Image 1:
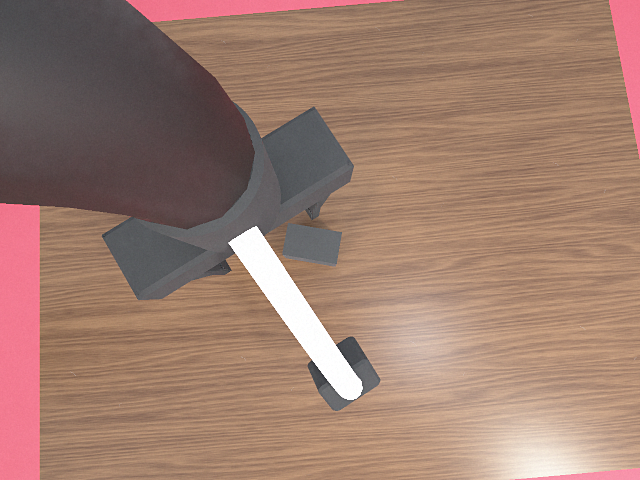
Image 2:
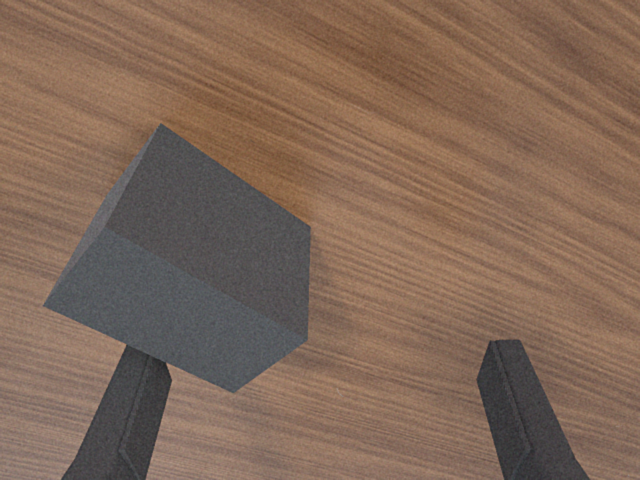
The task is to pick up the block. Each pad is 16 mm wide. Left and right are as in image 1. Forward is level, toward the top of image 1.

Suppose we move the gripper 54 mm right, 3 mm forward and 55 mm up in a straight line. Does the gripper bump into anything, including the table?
No
